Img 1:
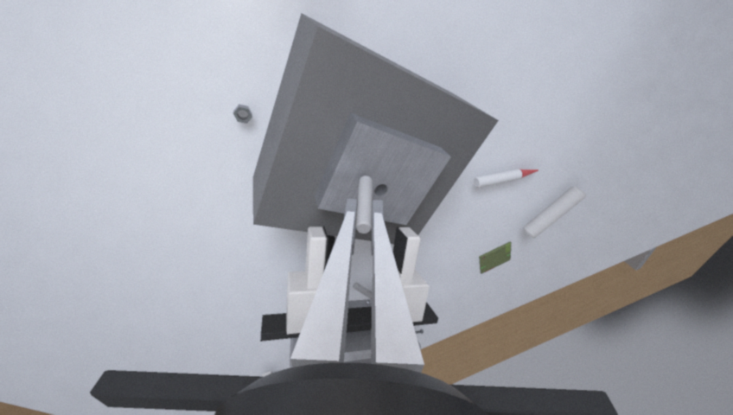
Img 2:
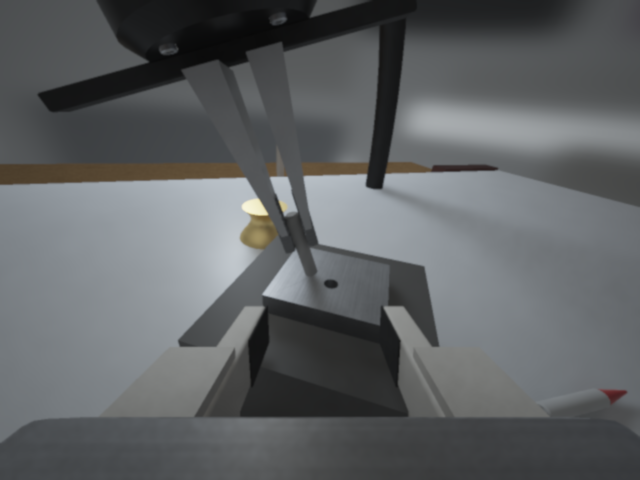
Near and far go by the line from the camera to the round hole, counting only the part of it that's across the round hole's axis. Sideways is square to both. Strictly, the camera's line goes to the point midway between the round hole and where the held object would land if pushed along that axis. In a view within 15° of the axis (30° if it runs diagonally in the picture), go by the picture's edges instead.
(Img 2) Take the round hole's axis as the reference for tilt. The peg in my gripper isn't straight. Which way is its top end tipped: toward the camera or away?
Toward the camera.

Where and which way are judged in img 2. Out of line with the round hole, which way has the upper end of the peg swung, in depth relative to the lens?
Toward the lens

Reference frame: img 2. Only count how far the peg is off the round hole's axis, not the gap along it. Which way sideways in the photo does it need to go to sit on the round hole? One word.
right

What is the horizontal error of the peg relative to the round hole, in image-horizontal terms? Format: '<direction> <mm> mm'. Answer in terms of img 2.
left 12 mm

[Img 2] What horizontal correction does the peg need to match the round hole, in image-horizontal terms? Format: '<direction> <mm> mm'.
right 12 mm

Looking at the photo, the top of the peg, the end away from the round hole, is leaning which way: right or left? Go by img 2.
left

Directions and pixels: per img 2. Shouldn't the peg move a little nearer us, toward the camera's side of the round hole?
Yes

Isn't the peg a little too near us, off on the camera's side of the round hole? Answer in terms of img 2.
No

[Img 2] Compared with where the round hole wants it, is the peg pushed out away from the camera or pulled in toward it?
Pushed out
